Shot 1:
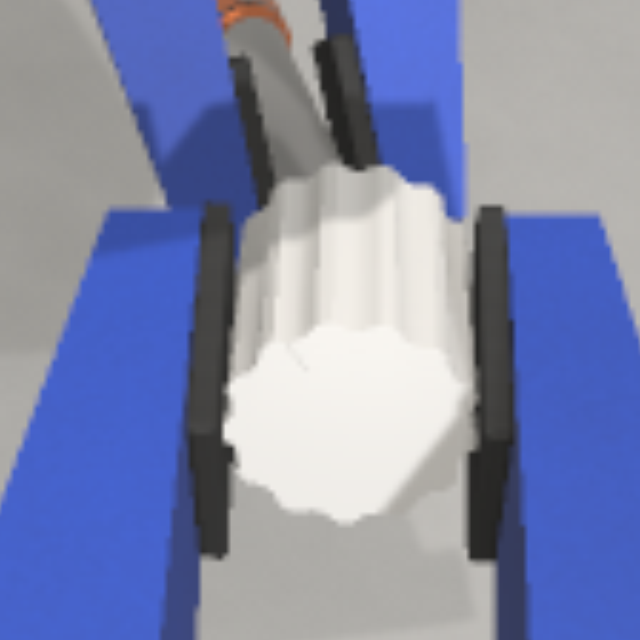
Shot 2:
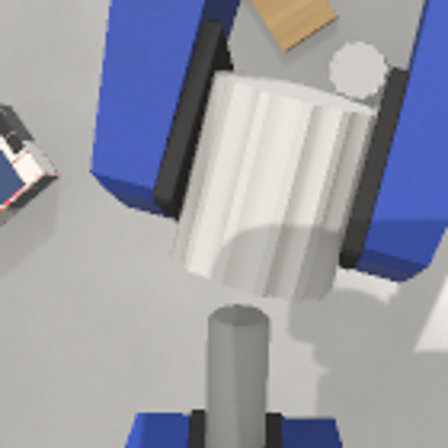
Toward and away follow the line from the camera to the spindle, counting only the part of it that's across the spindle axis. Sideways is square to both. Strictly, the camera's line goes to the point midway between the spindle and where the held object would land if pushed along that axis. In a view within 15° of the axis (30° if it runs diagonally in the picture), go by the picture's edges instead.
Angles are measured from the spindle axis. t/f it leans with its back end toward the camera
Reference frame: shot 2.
false
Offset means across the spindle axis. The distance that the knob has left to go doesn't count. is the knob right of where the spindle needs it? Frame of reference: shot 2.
yes
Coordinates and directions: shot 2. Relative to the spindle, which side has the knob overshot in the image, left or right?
Right
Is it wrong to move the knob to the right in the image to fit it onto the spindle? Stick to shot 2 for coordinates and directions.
Yes
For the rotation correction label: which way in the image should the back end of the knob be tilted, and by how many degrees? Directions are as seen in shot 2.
Left, 13°
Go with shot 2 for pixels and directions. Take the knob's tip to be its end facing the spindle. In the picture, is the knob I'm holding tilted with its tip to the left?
Yes
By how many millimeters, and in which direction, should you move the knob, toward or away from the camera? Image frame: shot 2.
9.7 mm away from the camera
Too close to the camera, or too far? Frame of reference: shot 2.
Too close.
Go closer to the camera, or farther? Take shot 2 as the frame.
Farther.
